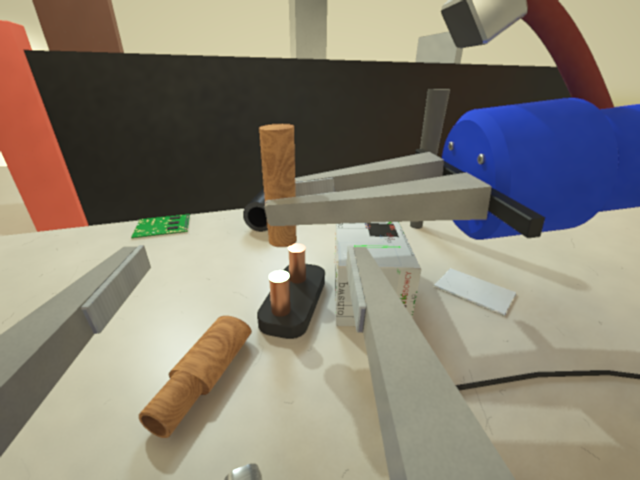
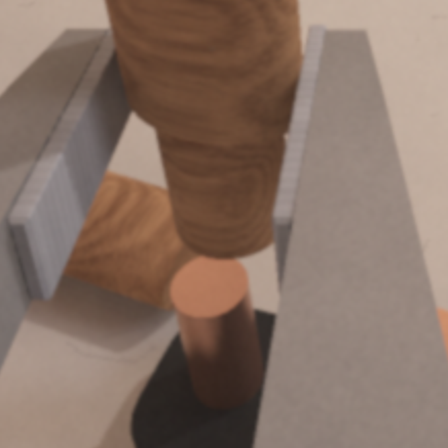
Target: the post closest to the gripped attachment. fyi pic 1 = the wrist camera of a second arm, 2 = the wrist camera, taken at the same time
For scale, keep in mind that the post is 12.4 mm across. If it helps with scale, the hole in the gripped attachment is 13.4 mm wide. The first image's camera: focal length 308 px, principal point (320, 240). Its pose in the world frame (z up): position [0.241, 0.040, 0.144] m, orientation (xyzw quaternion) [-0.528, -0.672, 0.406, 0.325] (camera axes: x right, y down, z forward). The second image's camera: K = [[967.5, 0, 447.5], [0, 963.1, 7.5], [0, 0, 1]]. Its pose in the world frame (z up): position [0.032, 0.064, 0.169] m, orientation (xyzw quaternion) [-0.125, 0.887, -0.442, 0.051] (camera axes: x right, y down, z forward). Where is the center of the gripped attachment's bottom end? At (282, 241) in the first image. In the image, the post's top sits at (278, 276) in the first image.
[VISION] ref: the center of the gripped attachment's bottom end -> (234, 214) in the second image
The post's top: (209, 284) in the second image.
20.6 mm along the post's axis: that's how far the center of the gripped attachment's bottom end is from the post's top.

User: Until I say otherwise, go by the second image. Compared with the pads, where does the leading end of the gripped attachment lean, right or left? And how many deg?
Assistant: Left, 1°
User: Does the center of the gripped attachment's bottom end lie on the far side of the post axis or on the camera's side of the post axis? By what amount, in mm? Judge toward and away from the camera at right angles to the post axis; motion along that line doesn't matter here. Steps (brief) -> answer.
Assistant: The second image: leading end at (234, 214), post at (209, 284)
The first image: leading end at (282, 241), post at (278, 276)
Let g be the gap along the axis, d the offset away from the second image's camera, and s the offset to the right in the second image
s ≈ 5.5 mm
In the second image it looks 8.8 mm out along the axis: 0.62 g + 0.78 d - 0.02 s = 8.8
In the first image it looks 20.7 mm out along the axis: 0.83 g - 0.12 d + 0.54 s = 20.7
Solving: g = 20.6 mm, d = -5.0 mm
=> Camera's side, 5.0 mm
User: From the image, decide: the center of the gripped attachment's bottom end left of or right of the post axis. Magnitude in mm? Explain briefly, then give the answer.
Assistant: Leading end at (234, 214), post at (209, 284)
Gap along the axis ≈ 20.6 mm
Pushed straight on, it lands at (248, 300)
Its miss has a component of 35.7 px right
Scale that way ≈ 6.46 px/mm
Offset = 35.7 / 6.46 = 5.5 mm
=> Right, 5.5 mm
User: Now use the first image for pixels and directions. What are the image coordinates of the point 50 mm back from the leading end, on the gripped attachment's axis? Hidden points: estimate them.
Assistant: (278, 157)
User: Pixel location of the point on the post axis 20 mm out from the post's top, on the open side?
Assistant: (277, 247)
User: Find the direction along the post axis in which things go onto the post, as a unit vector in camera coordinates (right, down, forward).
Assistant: [-0.01, 0.89, 0.46]
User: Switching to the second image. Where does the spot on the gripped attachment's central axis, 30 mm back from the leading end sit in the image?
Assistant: (210, 59)
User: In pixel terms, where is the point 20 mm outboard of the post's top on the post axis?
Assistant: (192, 202)
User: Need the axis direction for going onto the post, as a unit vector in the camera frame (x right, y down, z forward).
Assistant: [-0.02, 0.80, 0.60]
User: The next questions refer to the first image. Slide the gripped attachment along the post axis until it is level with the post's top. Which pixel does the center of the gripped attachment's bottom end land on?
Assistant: (284, 270)
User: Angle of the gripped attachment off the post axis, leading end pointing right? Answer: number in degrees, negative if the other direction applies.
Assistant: 0
